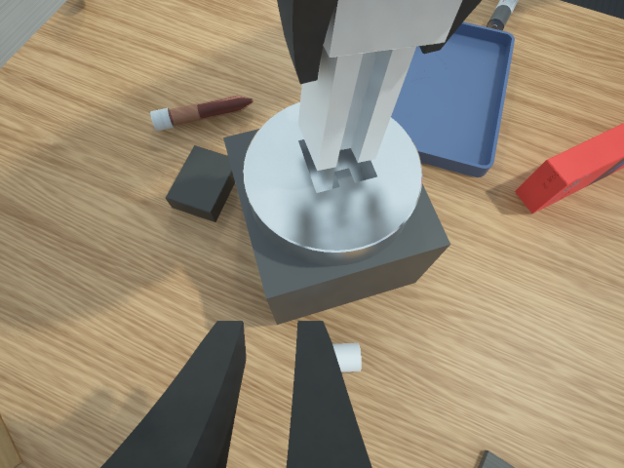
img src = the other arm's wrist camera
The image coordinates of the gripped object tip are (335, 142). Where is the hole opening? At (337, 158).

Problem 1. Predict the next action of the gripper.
Swing the gripped object's upper end 4° left and 8° closer to the camera, pivoting on its tip. Shift the gripped object 1 mm right. Then push it straight in.
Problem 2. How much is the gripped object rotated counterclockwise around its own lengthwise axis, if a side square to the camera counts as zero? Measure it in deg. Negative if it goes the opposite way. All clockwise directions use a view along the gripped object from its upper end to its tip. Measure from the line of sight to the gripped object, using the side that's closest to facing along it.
30
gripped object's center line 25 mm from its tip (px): (345, 100)
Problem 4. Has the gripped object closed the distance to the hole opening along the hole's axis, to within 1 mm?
no
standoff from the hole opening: 13 mm
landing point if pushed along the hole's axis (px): (334, 159)
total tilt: 9°
